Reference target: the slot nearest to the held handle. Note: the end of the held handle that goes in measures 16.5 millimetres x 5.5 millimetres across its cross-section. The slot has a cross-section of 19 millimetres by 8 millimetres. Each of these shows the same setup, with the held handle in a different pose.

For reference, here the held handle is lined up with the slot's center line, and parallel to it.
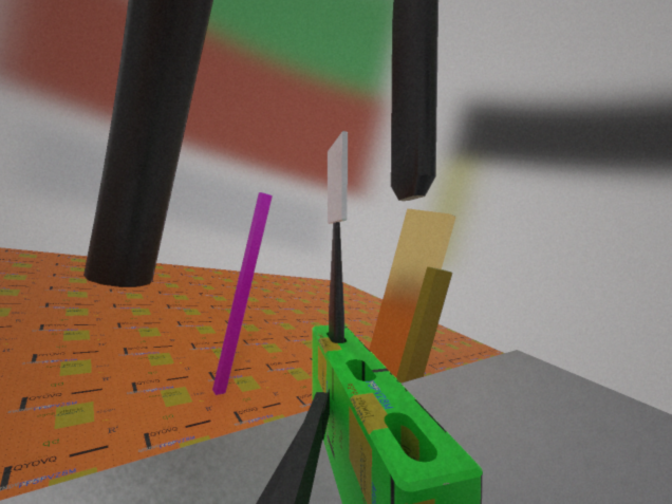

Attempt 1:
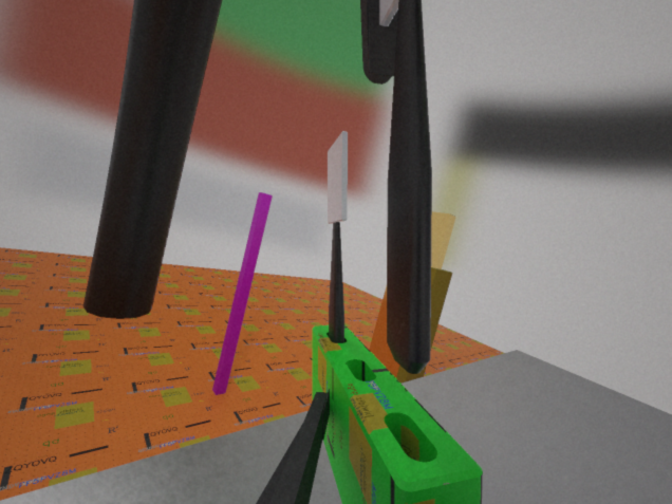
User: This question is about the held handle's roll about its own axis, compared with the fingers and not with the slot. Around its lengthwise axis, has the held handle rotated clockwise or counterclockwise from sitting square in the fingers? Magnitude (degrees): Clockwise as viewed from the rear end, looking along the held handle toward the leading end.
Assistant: 0 deg

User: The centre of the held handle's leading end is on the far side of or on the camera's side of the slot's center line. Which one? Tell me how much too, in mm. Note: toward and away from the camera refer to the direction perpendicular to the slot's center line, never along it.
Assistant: 0.4 mm to the camera's side

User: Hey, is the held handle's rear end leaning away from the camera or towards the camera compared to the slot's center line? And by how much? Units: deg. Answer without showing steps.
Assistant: 0 deg
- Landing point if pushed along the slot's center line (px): x=405, y=434
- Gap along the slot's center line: 18.1 mm

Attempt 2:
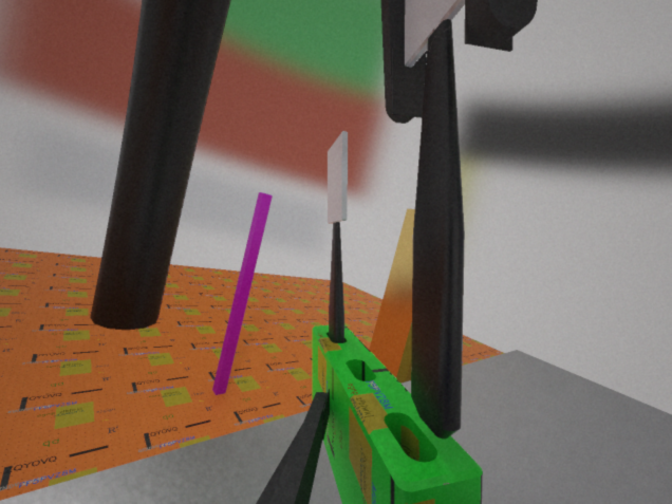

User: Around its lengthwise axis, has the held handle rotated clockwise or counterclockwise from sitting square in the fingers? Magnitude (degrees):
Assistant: 0 deg

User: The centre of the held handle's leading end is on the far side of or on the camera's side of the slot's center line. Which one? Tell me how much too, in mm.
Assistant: 2.0 mm to the camera's side

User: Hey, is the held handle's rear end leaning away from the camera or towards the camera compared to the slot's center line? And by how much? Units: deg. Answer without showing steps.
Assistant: 0 deg
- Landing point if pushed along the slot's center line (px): x=433, y=444
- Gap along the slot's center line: 4.7 mm

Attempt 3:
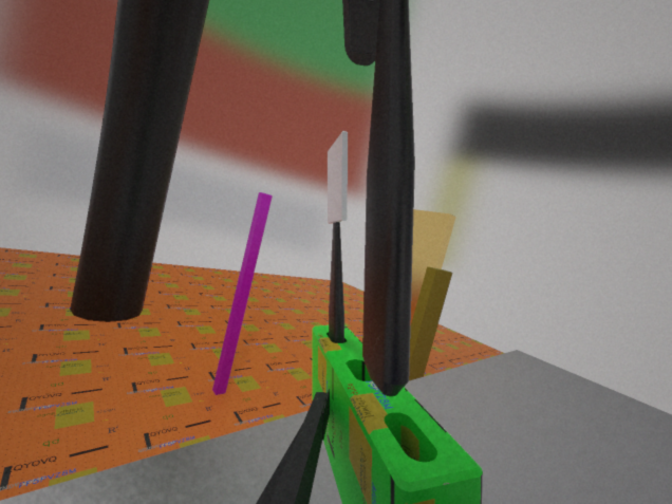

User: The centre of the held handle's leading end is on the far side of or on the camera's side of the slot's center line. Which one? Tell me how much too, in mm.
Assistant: 11.8 mm to the camera's side

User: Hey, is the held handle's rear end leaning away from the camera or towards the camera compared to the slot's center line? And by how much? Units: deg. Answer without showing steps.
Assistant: 1 deg away
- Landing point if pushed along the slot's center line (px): x=382, y=465
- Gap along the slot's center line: 18.1 mm

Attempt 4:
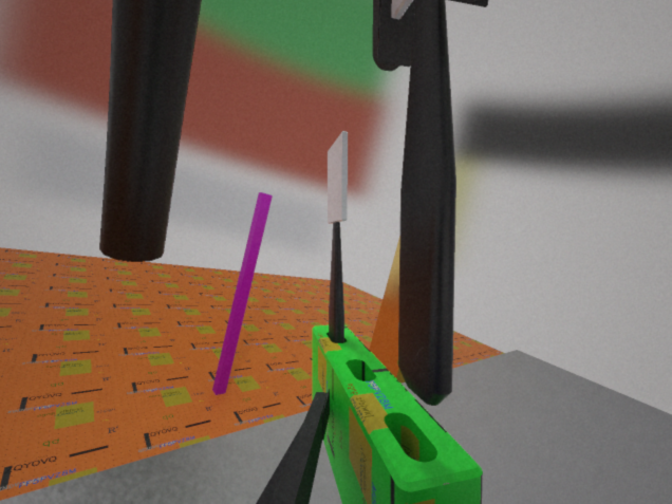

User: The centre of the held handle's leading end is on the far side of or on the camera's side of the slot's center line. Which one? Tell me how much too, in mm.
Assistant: 7.8 mm to the camera's side

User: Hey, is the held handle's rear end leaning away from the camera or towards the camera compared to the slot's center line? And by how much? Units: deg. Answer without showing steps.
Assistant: 1 deg away
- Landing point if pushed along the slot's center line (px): x=421, y=458
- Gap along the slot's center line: 15.1 mm

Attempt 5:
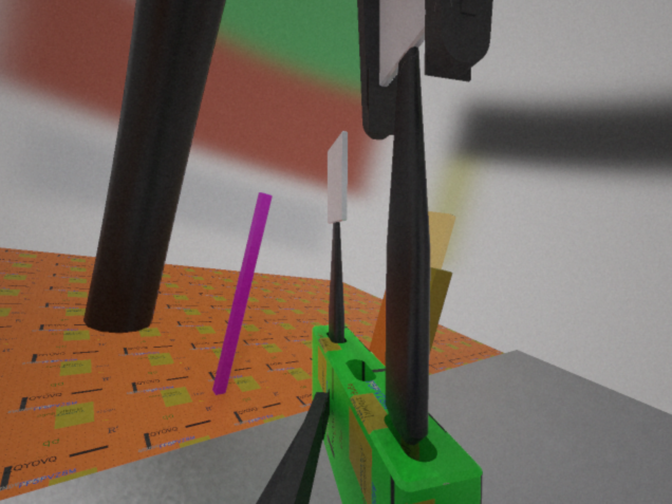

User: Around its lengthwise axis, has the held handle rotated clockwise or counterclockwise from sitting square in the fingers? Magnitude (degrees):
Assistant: 0 deg

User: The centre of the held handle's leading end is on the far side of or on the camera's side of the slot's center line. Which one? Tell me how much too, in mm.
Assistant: 0.5 mm to the camera's side

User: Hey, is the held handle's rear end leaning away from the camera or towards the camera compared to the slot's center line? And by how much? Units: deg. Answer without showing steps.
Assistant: 0 deg
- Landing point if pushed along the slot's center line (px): x=404, y=434
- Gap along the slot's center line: 0.8 mm

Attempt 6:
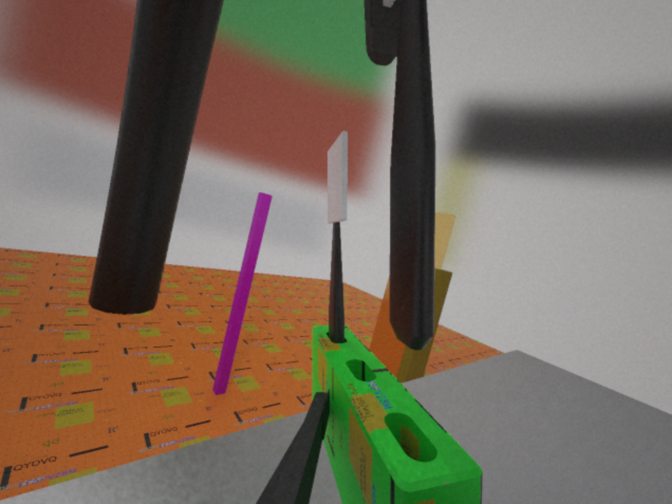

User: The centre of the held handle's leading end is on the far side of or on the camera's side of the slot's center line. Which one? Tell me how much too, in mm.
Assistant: 0.5 mm to the camera's side

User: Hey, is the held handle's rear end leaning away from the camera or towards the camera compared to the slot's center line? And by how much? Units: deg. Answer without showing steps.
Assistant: 0 deg
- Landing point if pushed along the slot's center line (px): x=408, y=435
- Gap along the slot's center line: 23.9 mm
